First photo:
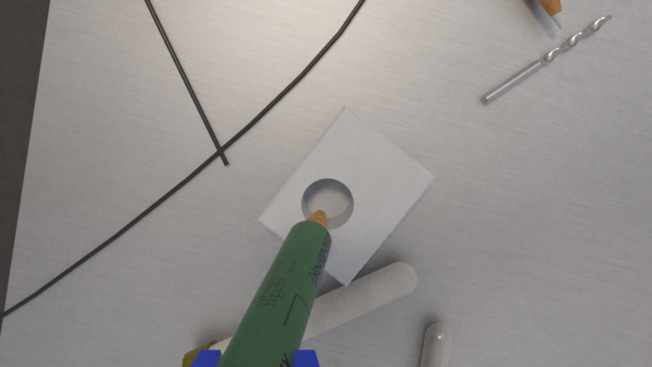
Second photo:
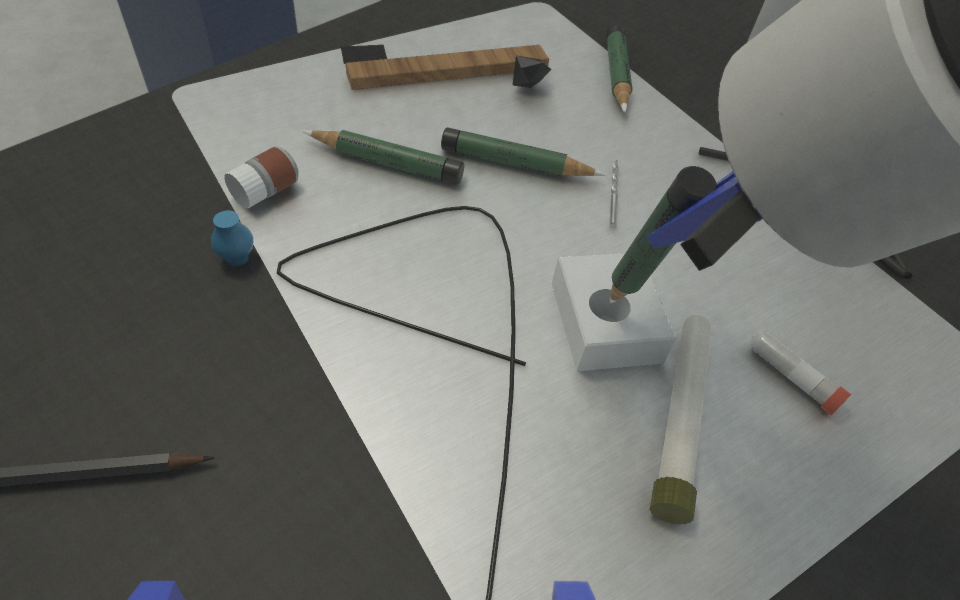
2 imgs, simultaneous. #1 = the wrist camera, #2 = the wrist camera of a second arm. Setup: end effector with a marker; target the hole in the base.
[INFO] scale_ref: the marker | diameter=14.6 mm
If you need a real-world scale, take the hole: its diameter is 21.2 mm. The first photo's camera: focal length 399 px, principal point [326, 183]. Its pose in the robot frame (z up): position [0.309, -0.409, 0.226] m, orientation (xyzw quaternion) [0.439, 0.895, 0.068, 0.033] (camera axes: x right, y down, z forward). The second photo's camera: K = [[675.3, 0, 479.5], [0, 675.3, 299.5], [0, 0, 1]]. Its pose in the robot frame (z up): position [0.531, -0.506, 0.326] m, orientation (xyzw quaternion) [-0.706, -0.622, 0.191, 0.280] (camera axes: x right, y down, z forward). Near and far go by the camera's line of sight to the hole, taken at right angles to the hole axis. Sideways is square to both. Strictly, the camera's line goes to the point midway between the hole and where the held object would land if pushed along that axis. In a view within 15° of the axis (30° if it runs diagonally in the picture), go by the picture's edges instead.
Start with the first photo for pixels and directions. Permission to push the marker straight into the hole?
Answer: Not yet. Tilt the marker's back end 9.6 degrees right and 12.1 degrees toward the top of the picture, pivoting on its leading end. Then guide it straight in.
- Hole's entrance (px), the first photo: [327, 204]
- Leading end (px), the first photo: [323, 208]
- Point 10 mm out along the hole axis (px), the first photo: [327, 209]
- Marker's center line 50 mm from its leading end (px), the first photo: [291, 283]
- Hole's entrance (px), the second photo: [609, 305]
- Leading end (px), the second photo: [610, 302]
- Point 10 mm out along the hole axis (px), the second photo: [614, 292]
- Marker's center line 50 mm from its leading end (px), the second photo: [644, 255]
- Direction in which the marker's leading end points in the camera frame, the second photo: [-0.11, 0.40, 0.91]
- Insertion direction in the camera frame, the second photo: [-0.08, 0.63, 0.77]
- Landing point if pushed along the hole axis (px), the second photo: [608, 307]
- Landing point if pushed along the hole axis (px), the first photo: [323, 205]
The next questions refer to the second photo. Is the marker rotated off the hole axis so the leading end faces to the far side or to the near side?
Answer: Far side
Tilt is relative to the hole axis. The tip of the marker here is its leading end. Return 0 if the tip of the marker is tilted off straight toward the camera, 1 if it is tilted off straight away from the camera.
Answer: 1
